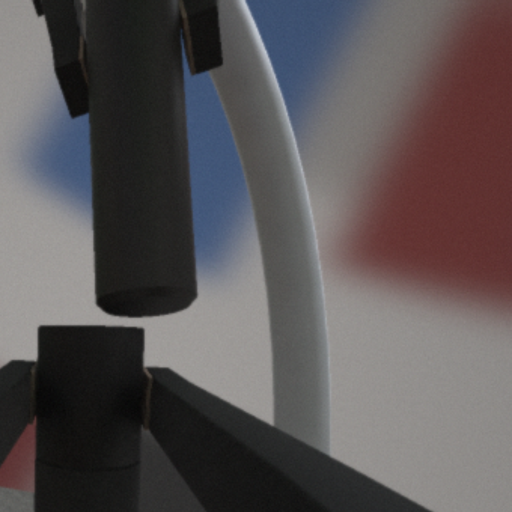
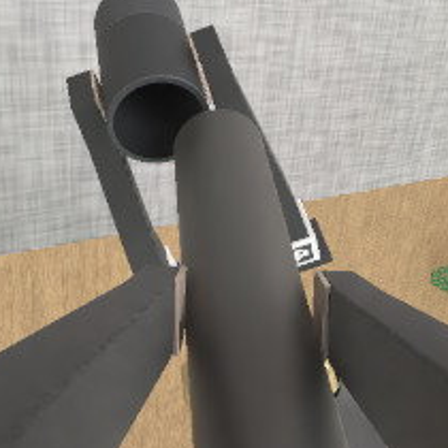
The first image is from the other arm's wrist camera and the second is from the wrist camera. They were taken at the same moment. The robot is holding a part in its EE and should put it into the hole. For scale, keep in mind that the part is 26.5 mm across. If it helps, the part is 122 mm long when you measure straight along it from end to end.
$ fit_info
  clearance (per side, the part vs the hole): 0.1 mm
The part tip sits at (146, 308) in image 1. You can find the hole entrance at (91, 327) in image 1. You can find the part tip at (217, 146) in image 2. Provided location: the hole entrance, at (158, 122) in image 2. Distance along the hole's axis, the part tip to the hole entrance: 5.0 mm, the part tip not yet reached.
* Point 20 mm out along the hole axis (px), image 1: (92, 257)
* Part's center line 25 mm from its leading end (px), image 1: (141, 217)
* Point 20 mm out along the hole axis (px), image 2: (167, 165)
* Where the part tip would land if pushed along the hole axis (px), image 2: (214, 136)
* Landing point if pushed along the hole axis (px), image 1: (145, 326)
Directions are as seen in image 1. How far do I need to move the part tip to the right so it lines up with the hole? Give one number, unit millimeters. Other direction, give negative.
-15
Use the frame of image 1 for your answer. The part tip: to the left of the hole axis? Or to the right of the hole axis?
Right
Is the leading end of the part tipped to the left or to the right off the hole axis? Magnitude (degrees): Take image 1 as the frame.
4° right
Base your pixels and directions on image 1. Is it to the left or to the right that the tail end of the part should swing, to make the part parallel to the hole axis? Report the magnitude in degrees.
4° right
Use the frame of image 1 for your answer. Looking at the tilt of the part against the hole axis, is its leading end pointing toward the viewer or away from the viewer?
Toward
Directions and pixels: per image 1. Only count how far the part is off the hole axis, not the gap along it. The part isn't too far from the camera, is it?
No, it isn't.
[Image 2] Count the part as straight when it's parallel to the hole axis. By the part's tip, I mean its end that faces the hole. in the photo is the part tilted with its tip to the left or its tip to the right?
right
